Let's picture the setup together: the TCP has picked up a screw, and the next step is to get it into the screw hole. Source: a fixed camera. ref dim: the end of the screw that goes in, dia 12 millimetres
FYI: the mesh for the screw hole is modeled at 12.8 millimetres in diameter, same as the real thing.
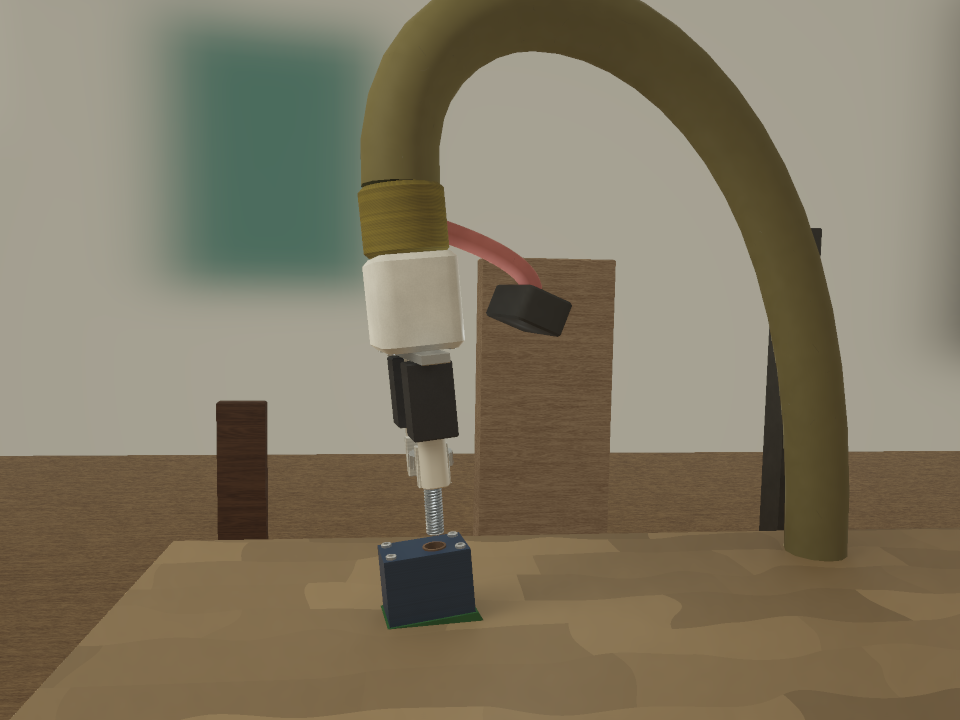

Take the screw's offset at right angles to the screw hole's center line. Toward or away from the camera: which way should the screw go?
Away from the camera
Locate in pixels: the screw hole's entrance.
(434, 545)
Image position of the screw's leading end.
(435, 532)
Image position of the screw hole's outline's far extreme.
(434, 542)
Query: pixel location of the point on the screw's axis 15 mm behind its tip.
(433, 510)
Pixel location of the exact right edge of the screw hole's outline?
(443, 544)
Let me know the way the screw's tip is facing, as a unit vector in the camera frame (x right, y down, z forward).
[0.05, 0.99, 0.14]
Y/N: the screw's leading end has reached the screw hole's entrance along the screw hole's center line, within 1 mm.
no
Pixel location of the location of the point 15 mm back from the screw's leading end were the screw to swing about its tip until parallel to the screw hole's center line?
(433, 510)
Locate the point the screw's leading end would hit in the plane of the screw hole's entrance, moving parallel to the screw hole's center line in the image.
(436, 546)
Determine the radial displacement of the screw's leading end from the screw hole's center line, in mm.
3
